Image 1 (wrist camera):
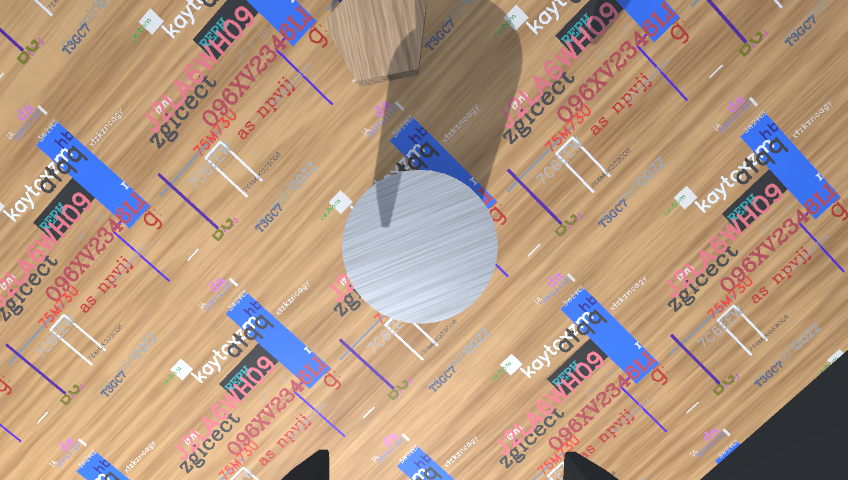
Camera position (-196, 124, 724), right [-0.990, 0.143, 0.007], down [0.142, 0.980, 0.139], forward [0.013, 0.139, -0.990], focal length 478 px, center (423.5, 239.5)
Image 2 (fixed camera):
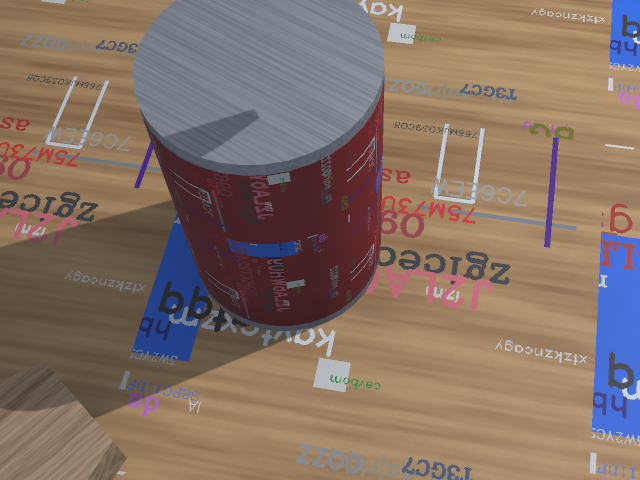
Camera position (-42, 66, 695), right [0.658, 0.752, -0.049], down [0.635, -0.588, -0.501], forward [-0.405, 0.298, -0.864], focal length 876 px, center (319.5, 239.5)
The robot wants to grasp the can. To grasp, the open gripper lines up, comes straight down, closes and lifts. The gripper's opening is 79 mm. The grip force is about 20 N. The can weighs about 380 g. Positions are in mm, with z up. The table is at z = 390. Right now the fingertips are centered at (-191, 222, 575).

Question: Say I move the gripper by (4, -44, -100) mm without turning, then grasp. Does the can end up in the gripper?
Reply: Yes.

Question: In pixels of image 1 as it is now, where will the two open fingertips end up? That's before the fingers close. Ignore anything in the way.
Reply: (344, 275) and (492, 277)
